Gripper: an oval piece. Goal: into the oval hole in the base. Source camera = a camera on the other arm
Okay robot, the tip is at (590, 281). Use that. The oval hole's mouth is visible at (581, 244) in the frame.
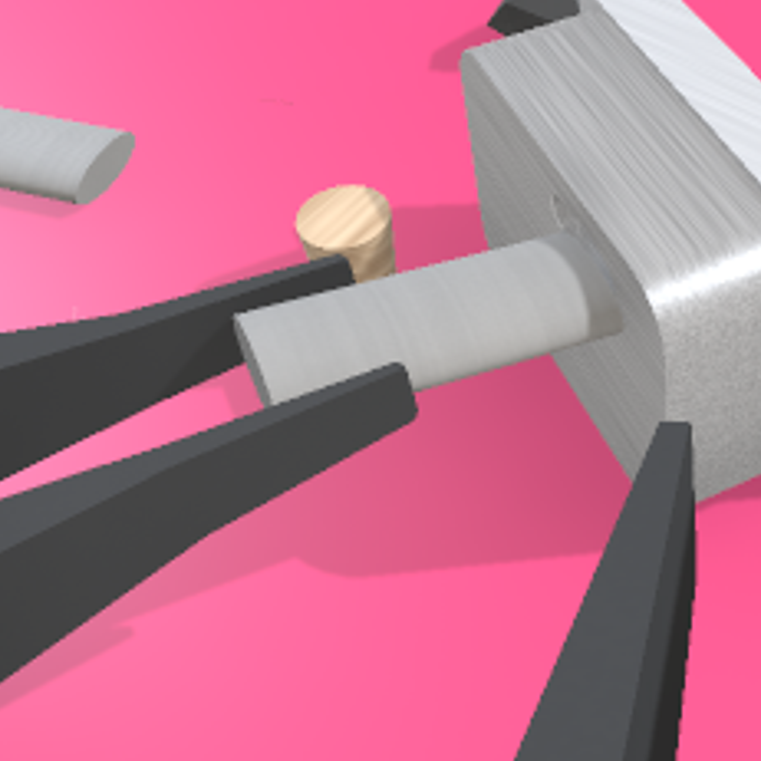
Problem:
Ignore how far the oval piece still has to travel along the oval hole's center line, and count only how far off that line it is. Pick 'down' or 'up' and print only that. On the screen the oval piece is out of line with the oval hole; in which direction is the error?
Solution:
down

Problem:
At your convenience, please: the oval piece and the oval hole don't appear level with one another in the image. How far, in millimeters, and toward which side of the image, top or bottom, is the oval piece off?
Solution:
Toward the bottom, 6.7 mm

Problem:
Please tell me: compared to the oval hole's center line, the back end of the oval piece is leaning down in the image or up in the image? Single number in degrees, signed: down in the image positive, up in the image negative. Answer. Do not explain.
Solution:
-5

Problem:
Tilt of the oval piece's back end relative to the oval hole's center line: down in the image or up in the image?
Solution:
up

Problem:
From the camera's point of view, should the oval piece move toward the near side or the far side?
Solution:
Toward the far side.

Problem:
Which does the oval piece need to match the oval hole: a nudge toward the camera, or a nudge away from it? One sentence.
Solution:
It needs a nudge away from the camera.

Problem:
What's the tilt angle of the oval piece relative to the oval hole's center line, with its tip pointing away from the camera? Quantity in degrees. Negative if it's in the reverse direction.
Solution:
5

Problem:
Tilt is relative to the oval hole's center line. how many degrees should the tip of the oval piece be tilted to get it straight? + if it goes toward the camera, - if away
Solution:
+5°

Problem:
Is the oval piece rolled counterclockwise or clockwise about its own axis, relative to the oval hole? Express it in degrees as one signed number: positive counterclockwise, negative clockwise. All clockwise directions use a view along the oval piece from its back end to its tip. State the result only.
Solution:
0
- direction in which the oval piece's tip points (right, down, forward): [0.88, -0.24, 0.40]
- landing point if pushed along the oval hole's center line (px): (603, 276)
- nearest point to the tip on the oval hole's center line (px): (568, 249)
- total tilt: 8°
